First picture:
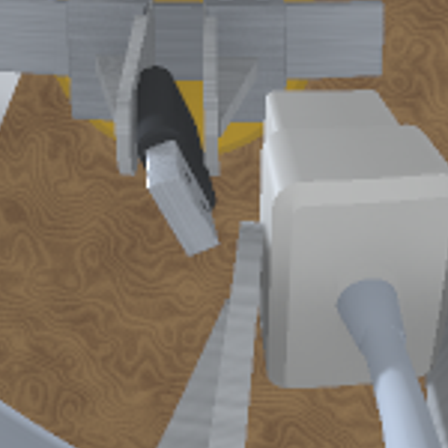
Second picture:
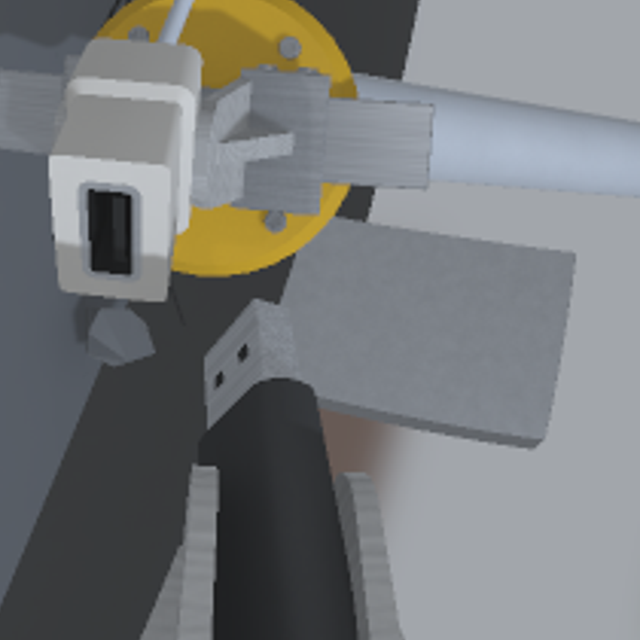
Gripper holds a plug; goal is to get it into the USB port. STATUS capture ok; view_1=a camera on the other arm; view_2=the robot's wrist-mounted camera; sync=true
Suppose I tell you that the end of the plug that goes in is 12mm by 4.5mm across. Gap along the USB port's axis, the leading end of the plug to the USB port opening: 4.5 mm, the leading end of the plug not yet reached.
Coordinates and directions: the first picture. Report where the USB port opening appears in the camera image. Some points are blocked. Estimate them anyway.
[319, 169]

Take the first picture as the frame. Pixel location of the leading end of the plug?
[184, 217]

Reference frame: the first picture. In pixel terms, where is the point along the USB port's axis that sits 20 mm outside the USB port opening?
[298, 109]

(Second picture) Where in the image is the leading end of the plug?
[244, 333]

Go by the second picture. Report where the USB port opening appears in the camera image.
[110, 234]

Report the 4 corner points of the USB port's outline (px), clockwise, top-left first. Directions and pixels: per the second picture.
[86, 188], [132, 193], [132, 276], [90, 271]

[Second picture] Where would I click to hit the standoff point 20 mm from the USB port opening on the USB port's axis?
[74, 372]

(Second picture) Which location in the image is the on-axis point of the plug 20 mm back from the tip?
[261, 483]

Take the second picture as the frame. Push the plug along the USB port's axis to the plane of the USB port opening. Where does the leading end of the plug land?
[245, 305]

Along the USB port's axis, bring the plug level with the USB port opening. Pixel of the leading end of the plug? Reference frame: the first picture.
[183, 236]

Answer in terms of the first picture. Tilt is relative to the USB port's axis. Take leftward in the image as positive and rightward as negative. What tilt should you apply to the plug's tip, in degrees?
6°

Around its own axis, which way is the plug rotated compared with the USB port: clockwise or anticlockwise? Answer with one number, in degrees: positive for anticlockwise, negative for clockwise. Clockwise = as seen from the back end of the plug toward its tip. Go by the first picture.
-25

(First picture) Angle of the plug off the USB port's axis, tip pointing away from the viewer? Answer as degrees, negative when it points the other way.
0

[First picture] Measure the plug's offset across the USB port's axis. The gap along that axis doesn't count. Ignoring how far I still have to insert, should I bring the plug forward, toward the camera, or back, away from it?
I should bring it forward.

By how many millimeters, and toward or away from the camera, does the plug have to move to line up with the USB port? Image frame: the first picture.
7.5 mm toward the camera.

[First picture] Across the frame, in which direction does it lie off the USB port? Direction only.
left

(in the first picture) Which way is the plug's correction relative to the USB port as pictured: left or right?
Right

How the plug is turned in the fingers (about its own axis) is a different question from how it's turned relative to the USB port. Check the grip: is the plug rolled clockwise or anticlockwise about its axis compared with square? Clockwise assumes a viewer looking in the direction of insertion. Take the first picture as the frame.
Clockwise
